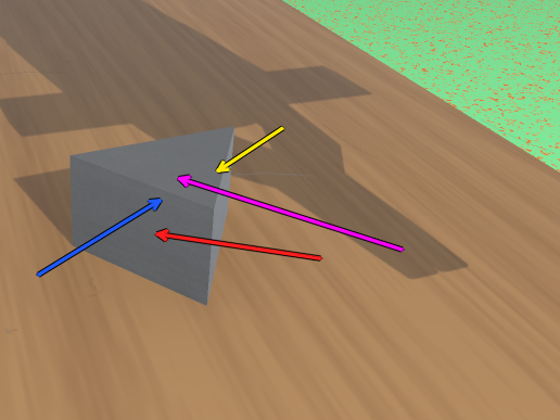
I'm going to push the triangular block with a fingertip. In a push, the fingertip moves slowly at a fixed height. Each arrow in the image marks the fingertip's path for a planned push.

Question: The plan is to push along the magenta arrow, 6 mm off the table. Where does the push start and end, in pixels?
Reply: From (401, 249) to (179, 178)

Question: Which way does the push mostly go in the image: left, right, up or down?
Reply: left

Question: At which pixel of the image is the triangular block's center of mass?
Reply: (171, 207)

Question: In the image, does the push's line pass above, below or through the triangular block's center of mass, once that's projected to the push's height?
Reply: Above it

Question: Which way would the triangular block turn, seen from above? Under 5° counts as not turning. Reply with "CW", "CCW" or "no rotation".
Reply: CCW
